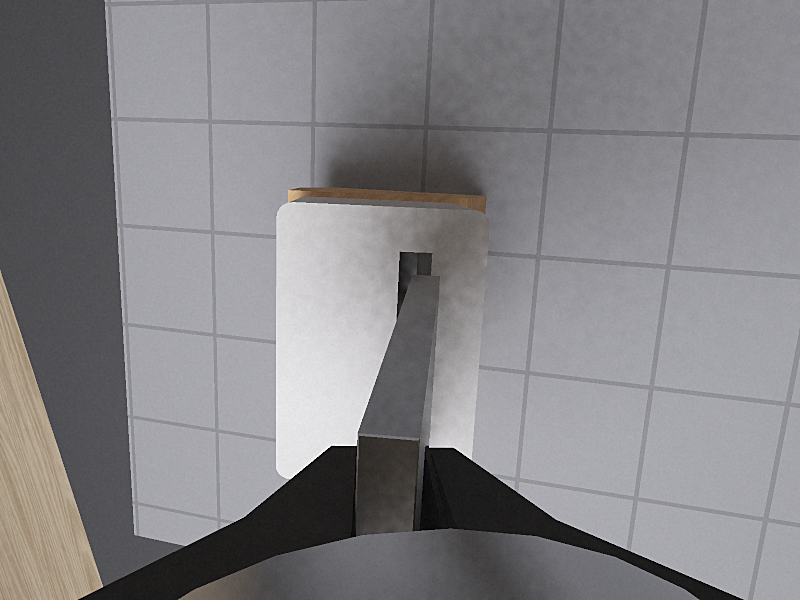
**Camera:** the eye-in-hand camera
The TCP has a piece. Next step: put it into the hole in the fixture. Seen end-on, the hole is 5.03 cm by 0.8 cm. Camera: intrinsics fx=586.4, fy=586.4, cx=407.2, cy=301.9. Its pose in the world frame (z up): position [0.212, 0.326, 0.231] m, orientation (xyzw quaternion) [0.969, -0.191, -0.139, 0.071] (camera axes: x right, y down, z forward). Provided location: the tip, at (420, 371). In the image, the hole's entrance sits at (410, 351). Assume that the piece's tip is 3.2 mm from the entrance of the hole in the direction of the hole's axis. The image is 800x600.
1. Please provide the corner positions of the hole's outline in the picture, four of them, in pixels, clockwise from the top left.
(399, 251), (432, 252), (421, 443), (390, 443)
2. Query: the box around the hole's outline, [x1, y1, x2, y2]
[390, 251, 432, 443]
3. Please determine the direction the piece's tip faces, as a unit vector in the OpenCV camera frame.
[0.08, -0.25, 0.96]
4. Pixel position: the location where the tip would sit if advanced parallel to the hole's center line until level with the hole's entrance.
(419, 366)
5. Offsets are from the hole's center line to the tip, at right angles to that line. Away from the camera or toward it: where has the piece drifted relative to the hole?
Away from it
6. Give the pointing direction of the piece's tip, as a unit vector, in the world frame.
[-0.13, 0.12, -0.98]
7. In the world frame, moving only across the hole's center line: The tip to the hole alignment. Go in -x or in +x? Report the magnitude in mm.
0 mm
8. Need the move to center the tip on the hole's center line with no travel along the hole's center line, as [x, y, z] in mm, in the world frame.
[-0.2, 4.7, 0.8]
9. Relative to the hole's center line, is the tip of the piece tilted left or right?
right
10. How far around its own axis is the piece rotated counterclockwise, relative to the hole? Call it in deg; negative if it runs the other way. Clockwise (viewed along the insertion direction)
0
